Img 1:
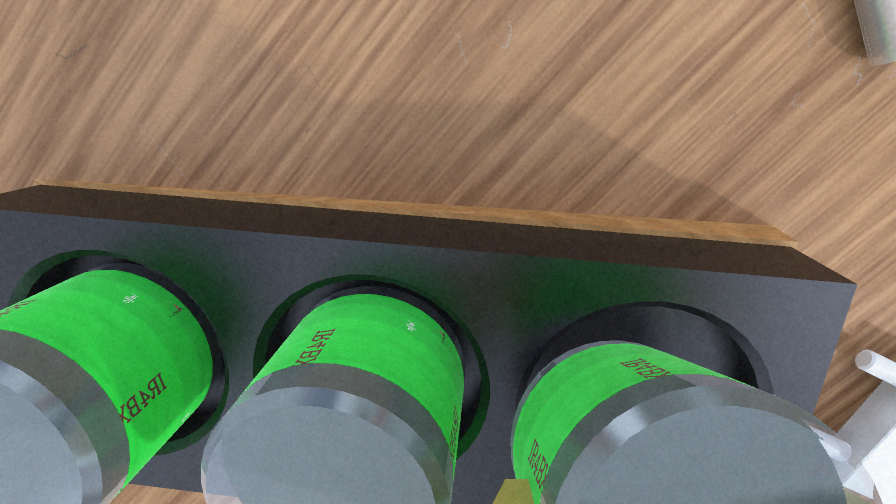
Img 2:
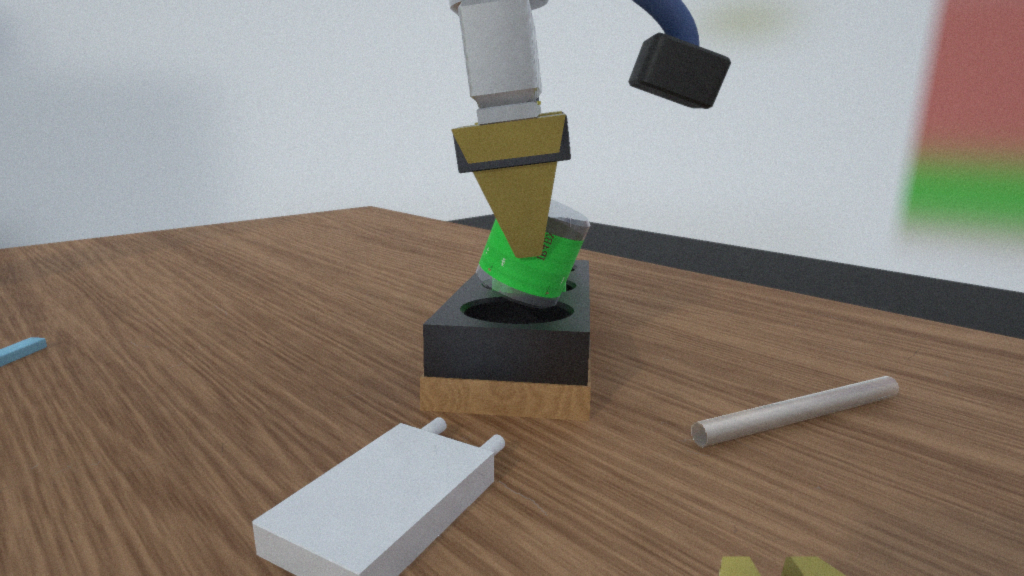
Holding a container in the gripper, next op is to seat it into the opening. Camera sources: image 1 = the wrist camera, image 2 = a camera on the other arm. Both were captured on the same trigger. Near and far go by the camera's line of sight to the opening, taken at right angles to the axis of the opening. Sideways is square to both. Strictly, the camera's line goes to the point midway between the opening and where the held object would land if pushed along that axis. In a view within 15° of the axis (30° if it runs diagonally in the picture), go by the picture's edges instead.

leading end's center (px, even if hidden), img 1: (612, 442)
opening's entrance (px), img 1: (640, 415)
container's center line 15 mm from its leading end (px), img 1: (638, 470)
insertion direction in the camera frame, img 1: [0.09, -0.32, 0.94]
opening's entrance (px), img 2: (516, 308)
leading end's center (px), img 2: (515, 289)
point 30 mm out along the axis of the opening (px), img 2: (517, 246)
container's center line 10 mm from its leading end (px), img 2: (522, 271)
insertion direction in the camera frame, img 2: [-0.01, 0.98, 0.21]
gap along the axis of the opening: 7.7 mm
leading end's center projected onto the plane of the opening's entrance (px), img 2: (515, 305)
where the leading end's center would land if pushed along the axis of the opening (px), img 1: (604, 418)

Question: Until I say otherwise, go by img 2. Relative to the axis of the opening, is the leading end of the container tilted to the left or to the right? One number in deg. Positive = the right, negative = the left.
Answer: -20.3

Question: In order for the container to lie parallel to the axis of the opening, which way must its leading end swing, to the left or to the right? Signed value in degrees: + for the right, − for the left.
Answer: 20.3

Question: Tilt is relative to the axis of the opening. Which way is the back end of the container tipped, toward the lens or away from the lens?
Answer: Toward the lens

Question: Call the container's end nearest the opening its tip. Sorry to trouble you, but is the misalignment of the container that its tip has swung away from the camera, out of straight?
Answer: Yes

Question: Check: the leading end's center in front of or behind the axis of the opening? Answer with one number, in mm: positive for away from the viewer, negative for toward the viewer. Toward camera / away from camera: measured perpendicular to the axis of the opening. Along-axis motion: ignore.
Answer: 7.5
